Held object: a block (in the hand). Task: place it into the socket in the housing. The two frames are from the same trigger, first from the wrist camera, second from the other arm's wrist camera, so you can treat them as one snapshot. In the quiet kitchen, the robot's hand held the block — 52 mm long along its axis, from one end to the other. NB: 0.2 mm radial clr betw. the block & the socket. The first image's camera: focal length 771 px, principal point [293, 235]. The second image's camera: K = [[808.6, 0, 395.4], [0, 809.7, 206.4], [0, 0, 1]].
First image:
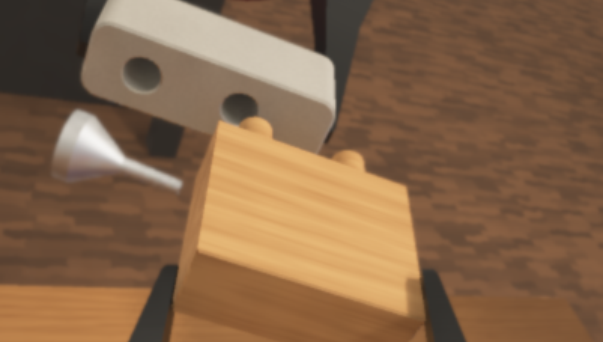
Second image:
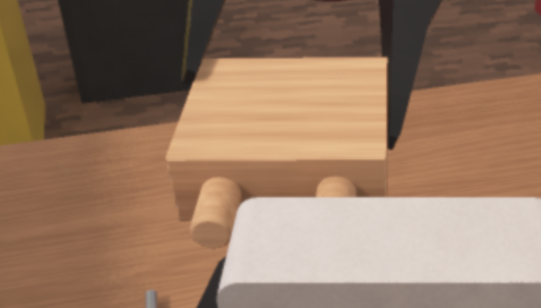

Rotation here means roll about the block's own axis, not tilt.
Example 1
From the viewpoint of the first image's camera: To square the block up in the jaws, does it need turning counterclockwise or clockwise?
counterclockwise
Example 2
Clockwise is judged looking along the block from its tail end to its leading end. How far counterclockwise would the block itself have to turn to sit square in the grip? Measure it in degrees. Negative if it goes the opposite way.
21.9
